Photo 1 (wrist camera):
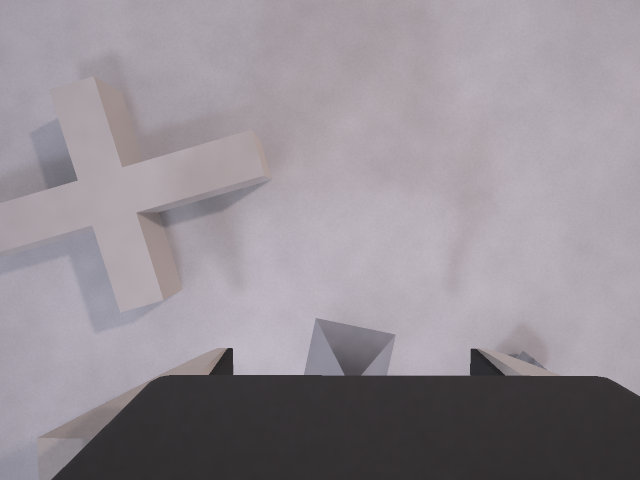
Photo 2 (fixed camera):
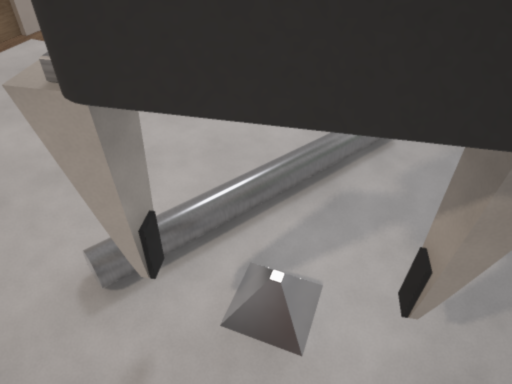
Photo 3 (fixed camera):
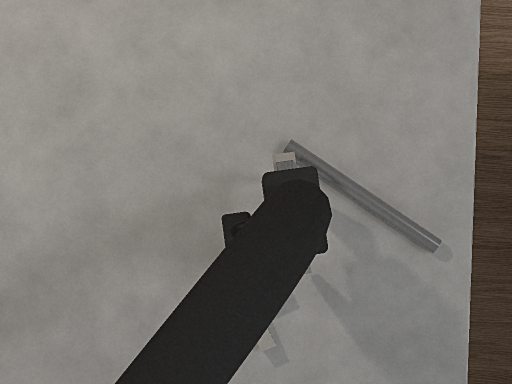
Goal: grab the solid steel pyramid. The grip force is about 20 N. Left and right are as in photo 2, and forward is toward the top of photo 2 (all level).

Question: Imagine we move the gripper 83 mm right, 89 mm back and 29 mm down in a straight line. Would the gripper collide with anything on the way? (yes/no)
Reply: yes
